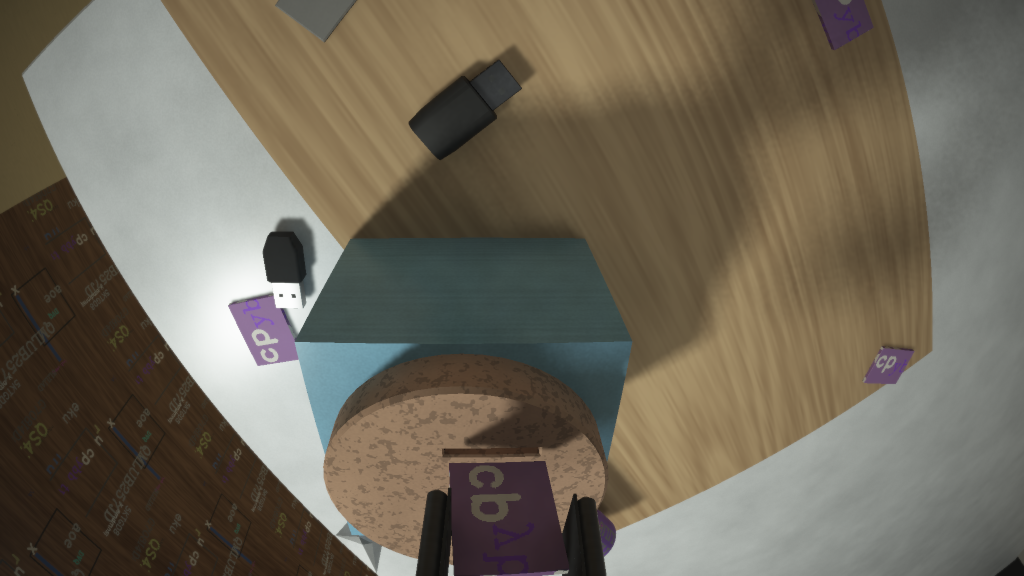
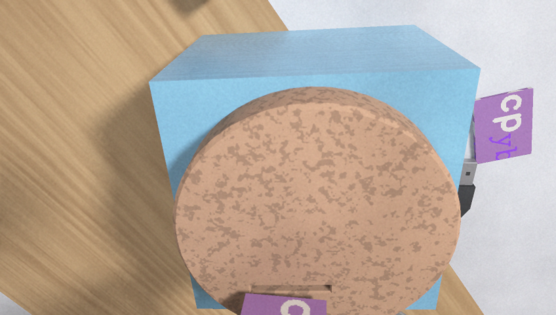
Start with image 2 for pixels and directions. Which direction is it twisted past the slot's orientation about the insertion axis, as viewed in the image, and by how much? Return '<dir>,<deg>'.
clockwise,3
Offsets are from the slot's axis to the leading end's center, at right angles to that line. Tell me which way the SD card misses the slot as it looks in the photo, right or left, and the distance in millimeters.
Left, 1.2 millimeters
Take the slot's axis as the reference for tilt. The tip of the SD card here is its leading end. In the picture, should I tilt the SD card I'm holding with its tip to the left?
Yes
